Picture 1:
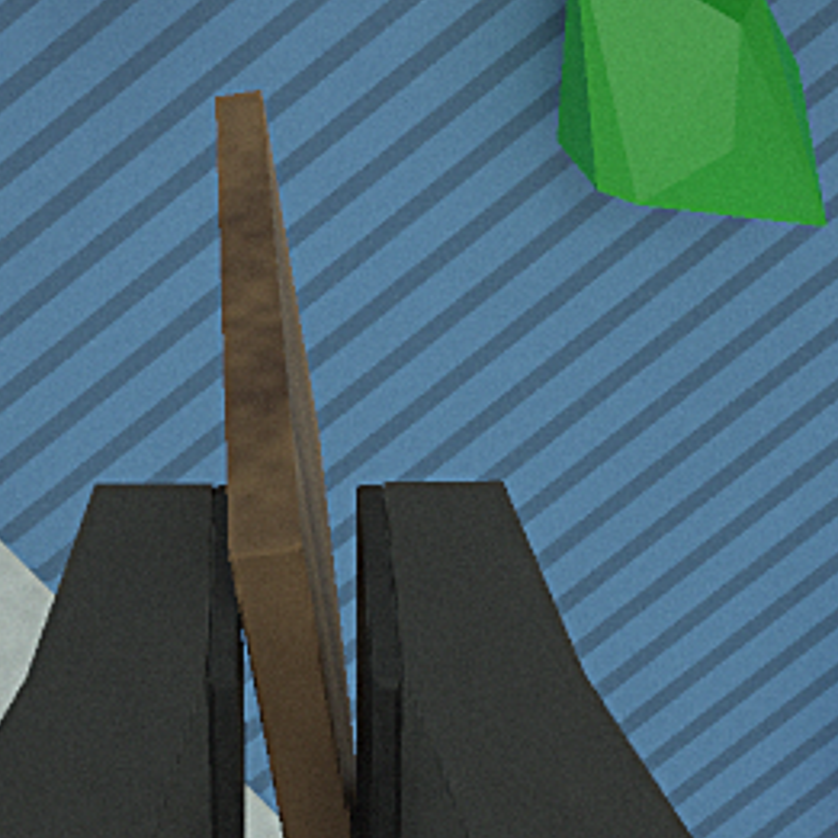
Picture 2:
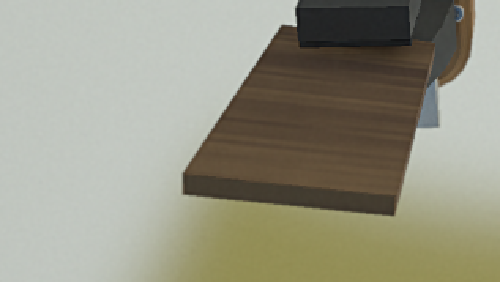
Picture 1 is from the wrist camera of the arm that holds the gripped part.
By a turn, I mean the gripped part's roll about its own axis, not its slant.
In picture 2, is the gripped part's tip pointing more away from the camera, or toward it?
toward
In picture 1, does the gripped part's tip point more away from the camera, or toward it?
away
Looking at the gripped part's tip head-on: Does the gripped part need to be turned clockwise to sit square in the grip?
no
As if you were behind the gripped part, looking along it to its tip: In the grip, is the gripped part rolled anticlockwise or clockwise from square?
anticlockwise
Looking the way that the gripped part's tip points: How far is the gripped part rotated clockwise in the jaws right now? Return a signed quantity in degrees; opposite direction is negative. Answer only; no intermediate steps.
-8
